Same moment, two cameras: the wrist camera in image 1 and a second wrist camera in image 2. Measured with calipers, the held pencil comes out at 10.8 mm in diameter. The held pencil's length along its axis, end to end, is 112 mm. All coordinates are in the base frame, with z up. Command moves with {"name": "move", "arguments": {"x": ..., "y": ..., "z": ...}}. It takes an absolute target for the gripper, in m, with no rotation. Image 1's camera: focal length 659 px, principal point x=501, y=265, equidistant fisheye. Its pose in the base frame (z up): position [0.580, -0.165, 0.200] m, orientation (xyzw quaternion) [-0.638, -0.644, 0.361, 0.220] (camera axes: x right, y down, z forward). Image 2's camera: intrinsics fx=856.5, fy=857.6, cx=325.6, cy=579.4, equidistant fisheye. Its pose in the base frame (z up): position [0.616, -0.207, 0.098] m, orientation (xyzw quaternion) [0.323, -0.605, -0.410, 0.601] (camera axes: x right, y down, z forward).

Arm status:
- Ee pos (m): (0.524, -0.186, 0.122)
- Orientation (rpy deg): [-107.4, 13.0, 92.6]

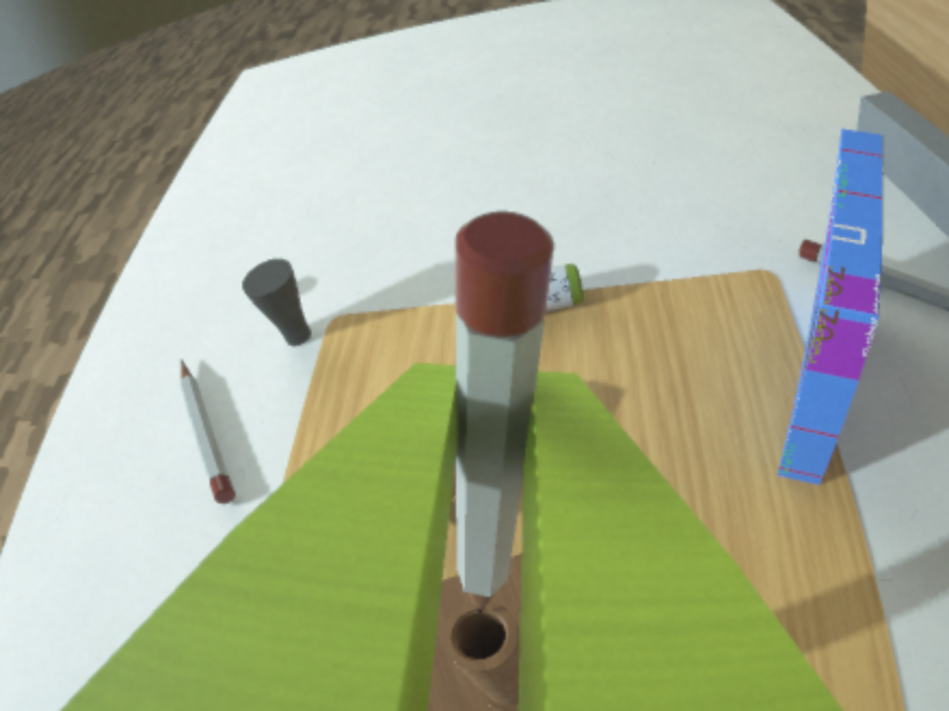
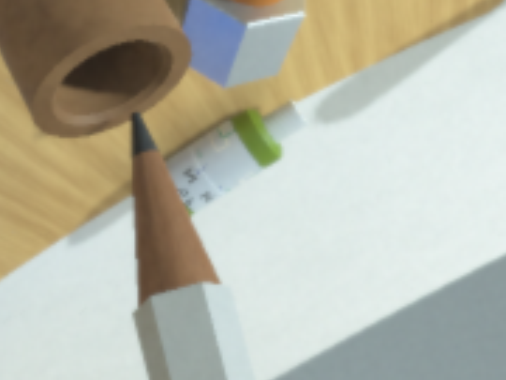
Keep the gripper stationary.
{"name": "move", "arguments": {"x": 0.524, "y": -0.186, "z": 0.122}}
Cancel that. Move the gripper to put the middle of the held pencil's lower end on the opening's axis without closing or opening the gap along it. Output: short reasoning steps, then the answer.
Now at (0.524, -0.186, 0.122)
Move by (0.006, 0.000, 0.000)
x: 0.524 + 0.006 = 0.530
y: -0.186 + 0.000 = -0.186
z: 0.122 + 0.000 = 0.122
Answer: {"name": "move", "arguments": {"x": 0.530, "y": -0.186, "z": 0.122}}
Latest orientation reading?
[-107.4, 13.0, 92.6]
